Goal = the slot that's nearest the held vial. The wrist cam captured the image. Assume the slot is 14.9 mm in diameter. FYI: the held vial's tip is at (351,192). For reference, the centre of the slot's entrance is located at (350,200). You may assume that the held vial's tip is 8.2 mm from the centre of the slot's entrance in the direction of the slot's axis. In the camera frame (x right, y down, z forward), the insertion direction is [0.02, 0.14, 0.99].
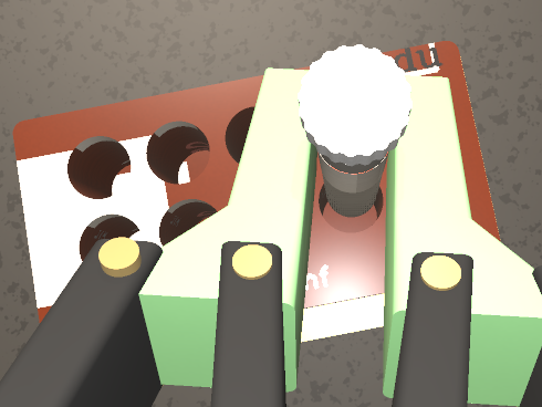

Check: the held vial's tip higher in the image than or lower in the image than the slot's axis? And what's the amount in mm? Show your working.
Bottom at (351,192), slot at (350,200)
Gap along the axis ≈ 8.2 mm
Pushed straight in, it lands at (351,197)
Its miss has a component of 3.4 px toward the top of the picture
Scale that way ≈ 4.31 px/mm
Offset = 3.4 / 4.31 = 0.8 mm
So: 0.8 mm higher
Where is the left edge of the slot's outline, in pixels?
(318,200)
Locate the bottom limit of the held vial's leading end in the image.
(351,215)
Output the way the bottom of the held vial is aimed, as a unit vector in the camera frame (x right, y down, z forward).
[0.02, 0.14, 0.99]
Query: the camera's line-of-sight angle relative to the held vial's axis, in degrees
7
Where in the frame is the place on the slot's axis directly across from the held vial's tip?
(351,196)
